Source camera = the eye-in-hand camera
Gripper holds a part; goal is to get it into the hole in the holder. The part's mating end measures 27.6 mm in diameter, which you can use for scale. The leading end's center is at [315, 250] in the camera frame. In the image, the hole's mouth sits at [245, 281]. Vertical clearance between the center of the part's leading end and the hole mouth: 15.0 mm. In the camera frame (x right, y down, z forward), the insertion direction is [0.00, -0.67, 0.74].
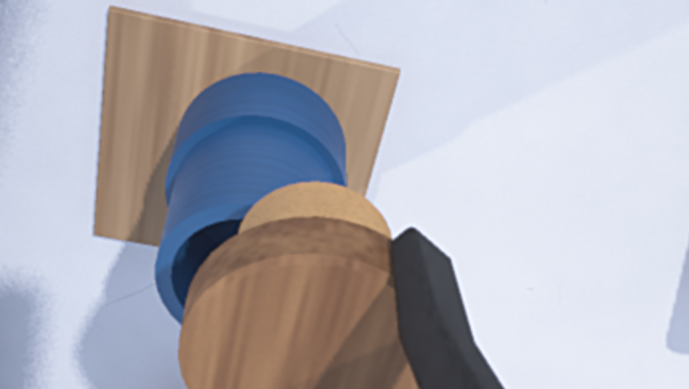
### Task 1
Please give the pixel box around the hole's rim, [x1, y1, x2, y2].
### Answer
[171, 219, 320, 338]
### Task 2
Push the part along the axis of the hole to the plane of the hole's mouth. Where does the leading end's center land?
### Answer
[317, 201]
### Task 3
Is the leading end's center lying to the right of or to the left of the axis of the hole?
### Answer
right
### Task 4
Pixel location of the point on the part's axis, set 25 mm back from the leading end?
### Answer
[312, 347]
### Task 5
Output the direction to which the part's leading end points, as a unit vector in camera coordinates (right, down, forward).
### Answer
[0.00, -0.67, 0.75]
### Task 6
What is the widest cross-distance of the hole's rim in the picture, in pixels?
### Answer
150 px
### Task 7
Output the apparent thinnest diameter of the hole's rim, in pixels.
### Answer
118 px
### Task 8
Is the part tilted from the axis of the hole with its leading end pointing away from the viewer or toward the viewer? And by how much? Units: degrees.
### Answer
away, 0.4°
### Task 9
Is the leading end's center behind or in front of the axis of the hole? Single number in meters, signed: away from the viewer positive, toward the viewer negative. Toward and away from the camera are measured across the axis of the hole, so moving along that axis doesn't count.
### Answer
-0.0194
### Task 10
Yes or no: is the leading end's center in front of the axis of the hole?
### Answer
yes
